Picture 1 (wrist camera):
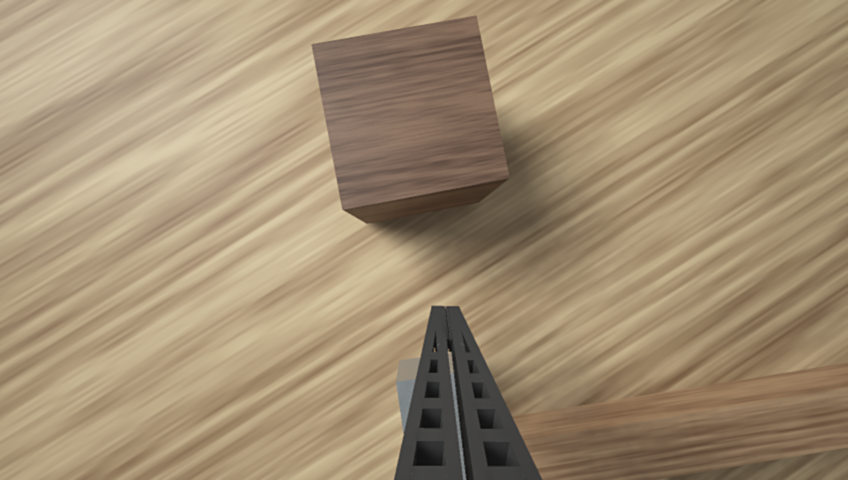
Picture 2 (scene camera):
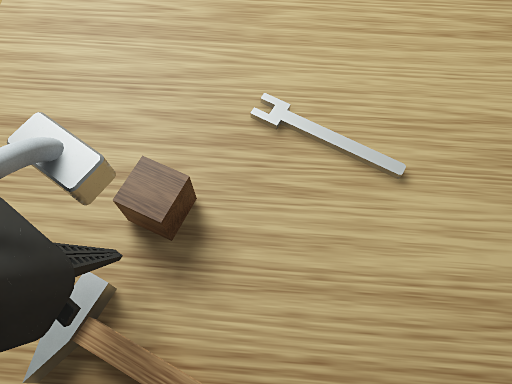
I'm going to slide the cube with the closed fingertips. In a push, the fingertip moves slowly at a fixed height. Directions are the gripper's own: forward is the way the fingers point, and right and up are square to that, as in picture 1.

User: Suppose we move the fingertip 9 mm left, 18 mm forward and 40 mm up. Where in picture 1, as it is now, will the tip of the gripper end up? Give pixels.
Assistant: (420, 181)

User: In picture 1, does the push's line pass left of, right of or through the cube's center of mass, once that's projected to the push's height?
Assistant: Through it

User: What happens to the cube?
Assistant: It slides along with almost no turn.

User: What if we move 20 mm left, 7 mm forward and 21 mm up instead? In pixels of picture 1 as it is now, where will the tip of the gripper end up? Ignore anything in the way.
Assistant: (386, 244)
